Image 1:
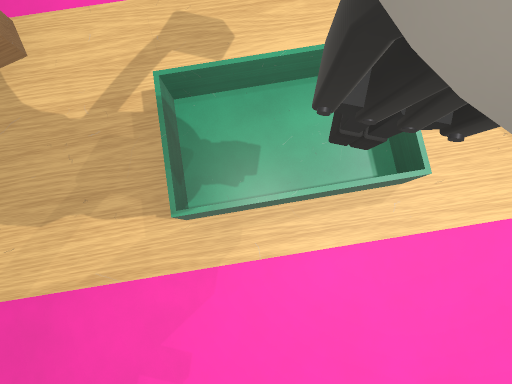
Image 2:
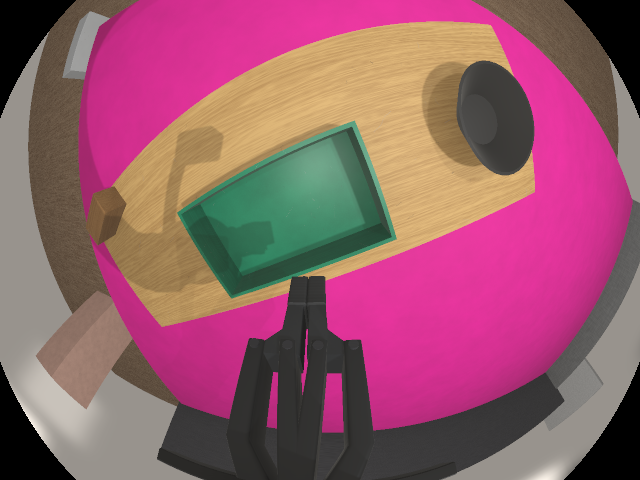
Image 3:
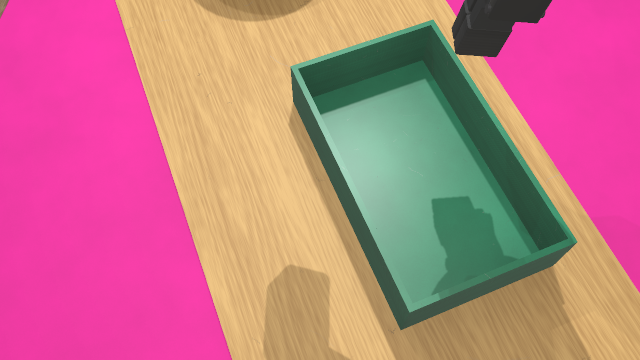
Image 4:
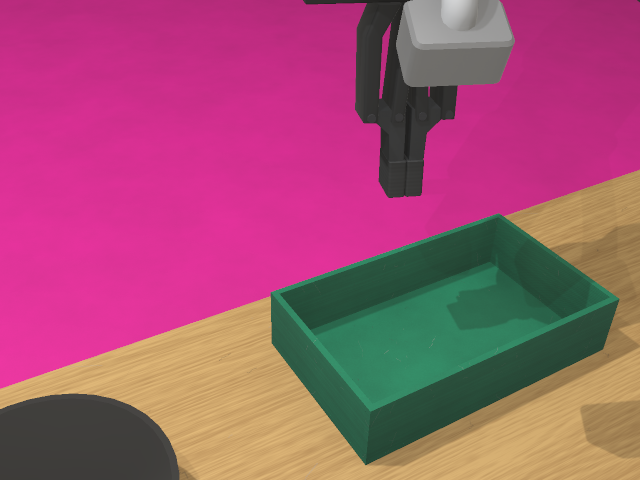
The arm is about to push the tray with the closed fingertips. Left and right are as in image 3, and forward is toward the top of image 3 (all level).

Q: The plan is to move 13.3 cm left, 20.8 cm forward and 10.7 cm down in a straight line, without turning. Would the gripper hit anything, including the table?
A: Yes.
